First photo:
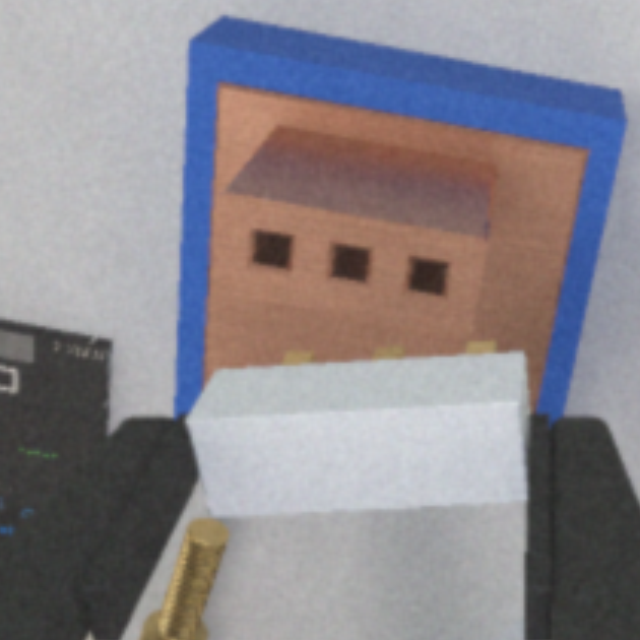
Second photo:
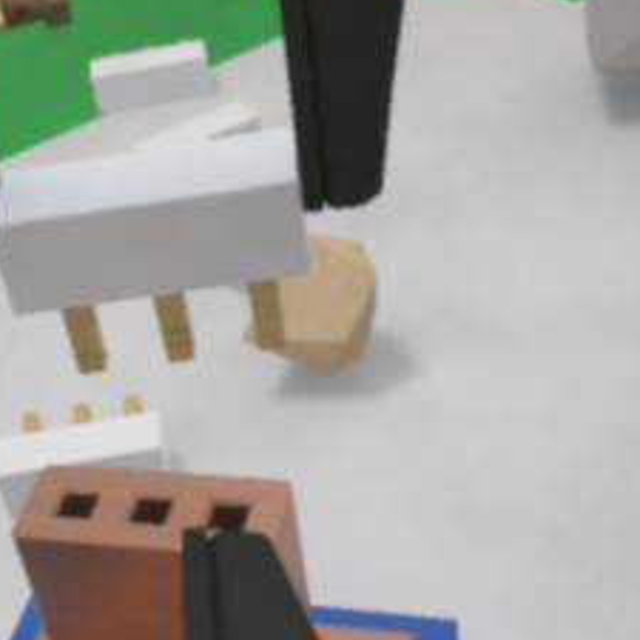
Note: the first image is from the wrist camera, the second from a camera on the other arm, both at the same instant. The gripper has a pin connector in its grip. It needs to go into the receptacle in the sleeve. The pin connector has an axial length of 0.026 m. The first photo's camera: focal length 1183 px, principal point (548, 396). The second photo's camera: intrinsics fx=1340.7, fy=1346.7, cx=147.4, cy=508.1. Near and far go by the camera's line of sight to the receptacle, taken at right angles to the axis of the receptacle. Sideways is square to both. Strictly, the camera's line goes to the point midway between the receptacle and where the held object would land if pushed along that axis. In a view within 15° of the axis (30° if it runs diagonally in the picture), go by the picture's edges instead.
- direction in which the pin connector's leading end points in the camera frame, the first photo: [0.02, -0.47, 0.88]
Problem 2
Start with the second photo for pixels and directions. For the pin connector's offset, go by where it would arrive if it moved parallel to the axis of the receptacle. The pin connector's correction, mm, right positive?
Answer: -9 mm
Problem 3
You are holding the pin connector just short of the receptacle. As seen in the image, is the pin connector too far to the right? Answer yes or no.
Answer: Yes
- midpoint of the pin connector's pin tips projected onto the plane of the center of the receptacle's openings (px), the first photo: (416, 275)
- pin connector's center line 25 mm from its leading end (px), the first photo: (362, 456)
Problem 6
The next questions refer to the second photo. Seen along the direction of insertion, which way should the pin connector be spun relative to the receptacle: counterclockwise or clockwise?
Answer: It should be spun clockwise.
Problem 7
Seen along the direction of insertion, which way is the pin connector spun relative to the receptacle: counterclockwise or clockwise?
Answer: It's spun counterclockwise.
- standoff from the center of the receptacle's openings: 29 mm
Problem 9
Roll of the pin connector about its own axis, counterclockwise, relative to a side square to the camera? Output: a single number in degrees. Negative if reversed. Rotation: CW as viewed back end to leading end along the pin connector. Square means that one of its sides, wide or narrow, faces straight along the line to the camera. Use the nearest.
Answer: -9
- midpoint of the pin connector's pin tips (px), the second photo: (181, 353)
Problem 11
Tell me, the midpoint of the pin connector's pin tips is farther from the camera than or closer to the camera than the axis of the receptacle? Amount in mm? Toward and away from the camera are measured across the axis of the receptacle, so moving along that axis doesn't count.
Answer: closer, 4 mm
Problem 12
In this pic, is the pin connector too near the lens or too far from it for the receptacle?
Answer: Too near
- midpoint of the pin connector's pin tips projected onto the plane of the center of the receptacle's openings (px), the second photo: (215, 511)
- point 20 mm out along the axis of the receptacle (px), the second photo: (123, 403)
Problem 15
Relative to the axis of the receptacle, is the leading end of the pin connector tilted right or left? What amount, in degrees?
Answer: right, 1°
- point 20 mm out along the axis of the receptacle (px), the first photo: (326, 319)
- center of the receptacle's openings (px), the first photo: (349, 265)
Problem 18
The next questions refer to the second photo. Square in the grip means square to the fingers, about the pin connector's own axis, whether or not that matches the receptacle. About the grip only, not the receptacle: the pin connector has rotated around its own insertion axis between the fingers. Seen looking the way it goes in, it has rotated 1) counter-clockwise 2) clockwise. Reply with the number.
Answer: 1
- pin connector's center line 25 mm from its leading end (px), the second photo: (144, 186)
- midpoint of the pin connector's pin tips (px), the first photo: (392, 358)
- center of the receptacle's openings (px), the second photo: (149, 508)
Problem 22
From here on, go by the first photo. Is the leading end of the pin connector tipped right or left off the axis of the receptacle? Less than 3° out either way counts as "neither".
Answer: neither
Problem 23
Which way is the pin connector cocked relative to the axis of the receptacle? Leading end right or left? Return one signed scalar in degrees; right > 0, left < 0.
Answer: +1
